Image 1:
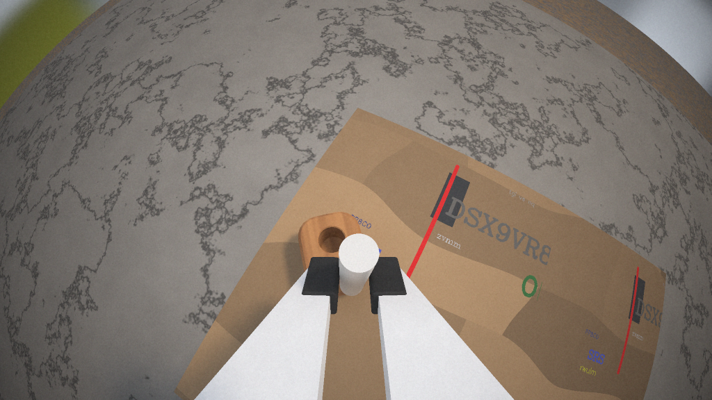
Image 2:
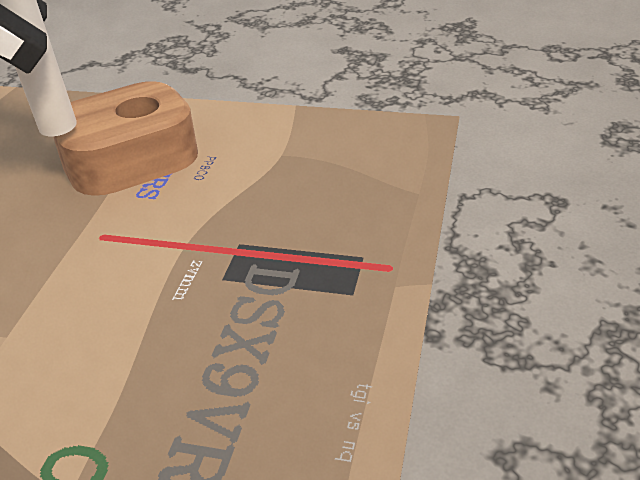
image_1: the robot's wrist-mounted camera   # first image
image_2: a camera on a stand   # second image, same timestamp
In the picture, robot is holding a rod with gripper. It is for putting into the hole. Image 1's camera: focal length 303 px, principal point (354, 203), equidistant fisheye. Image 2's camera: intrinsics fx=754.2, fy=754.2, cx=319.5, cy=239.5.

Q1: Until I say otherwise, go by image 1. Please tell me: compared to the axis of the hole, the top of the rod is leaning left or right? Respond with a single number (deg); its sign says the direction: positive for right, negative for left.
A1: 2

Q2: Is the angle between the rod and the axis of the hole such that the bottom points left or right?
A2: left

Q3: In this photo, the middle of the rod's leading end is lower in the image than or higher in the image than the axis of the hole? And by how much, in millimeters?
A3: 21.8 mm lower

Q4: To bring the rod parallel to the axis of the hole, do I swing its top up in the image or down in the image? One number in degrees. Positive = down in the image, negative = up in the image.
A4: -2

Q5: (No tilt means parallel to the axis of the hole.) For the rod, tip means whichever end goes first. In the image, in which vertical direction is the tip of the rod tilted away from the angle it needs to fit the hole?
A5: Up
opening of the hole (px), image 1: (331, 239)
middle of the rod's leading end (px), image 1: (351, 284)
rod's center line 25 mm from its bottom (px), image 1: (353, 274)
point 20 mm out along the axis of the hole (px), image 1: (328, 224)
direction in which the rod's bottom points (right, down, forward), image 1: [-0.04, 0.39, 0.92]
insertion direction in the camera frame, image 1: [0.00, 0.42, 0.91]
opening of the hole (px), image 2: (137, 106)
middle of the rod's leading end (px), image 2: (57, 125)
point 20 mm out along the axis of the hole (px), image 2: (122, 41)
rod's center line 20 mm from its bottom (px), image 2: (34, 60)
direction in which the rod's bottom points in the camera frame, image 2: [0.07, 0.74, 0.67]
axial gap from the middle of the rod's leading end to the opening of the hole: 3.2 mm
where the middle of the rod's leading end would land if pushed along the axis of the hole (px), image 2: (61, 135)
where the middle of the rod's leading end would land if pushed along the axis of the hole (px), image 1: (351, 285)

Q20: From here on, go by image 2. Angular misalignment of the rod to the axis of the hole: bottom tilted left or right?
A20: right
